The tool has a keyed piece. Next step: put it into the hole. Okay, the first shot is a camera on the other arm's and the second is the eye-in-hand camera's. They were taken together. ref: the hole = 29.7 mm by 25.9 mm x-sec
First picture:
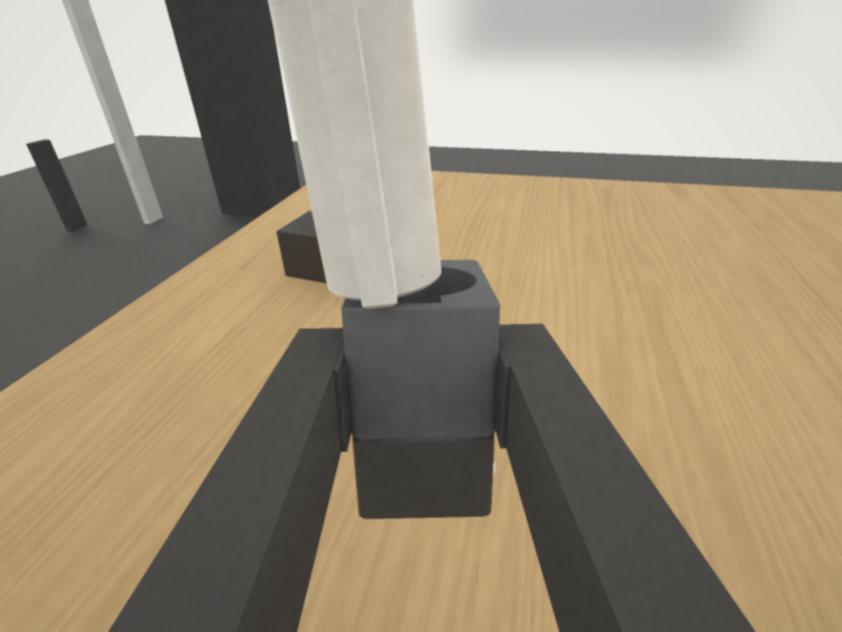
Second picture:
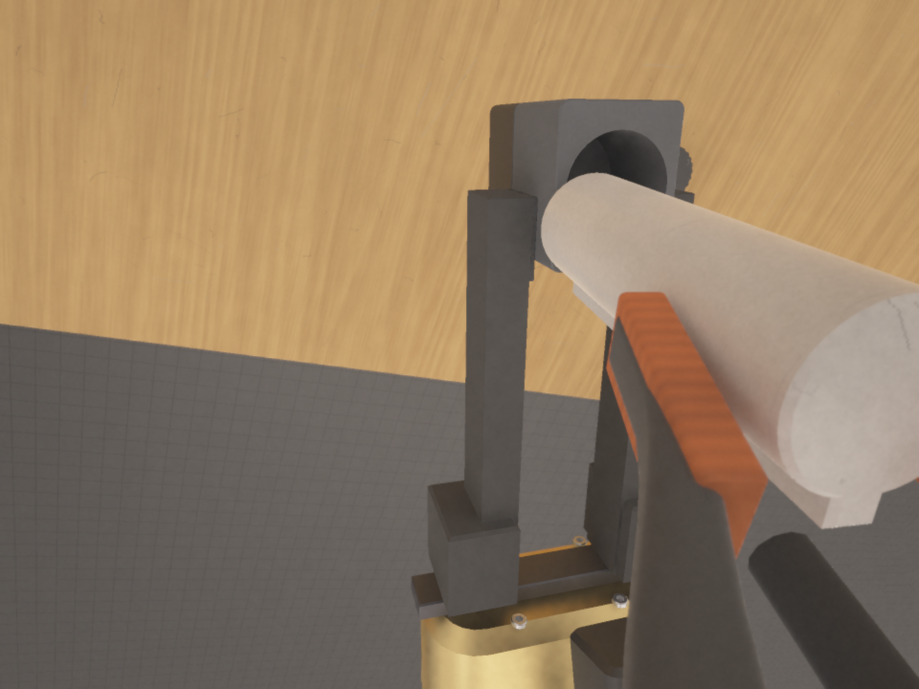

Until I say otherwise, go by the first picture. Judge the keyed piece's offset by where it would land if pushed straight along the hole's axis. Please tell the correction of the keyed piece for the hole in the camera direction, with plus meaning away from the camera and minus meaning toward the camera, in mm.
+7.7 mm
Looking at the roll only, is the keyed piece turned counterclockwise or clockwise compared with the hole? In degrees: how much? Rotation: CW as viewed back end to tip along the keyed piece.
0 deg
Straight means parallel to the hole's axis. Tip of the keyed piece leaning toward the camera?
No
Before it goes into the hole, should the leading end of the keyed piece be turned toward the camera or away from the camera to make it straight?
toward
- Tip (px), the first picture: x=385, y=280
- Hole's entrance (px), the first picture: x=420, y=279
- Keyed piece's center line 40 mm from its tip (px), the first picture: x=352, y=66
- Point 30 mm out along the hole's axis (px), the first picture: x=417, y=139
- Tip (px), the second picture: x=590, y=225
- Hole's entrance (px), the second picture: x=617, y=188
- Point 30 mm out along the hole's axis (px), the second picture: x=696, y=204
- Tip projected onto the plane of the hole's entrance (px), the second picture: x=585, y=224
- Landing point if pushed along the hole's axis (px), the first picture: x=385, y=290
